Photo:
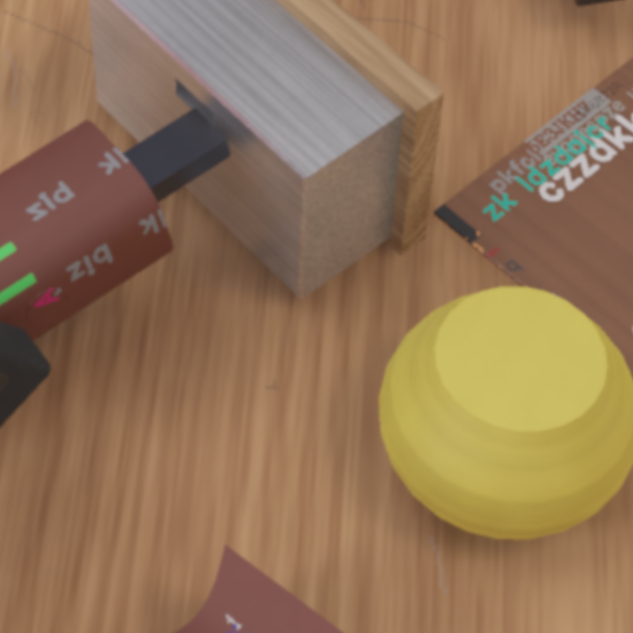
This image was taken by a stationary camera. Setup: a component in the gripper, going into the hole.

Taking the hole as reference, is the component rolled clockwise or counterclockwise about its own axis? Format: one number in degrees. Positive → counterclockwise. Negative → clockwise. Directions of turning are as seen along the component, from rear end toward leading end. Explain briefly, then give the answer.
Across its leading end, its midline runs from (198, 116) to (228, 146)
Matched to the hole, that would run from (197, 113) to (229, 149)
So it's rolled about 9° counterclockwise
Answer: 9
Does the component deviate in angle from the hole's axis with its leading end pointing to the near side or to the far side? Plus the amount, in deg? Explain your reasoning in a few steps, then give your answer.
Leading end at (213, 131)
30 mm back along its center line: (57, 230)
If it were straight, that would be at (63, 228)
The difference has a component of 8.5 px to the far side
At about 1.97 px/mm, that's 8.5 / 1.97 = 4.3 mm
Its rear end leans asin(4.3 / 30) = 8° that way, so its leading end points to the near side
Answer: 8 degrees to the near side
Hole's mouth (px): (194, 103)
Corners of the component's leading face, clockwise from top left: (195, 108), (226, 138), (230, 154), (200, 123)
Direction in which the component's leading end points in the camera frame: [0.82, -0.52, 0.22]
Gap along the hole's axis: 0.7 mm
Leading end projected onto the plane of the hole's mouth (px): (216, 128)
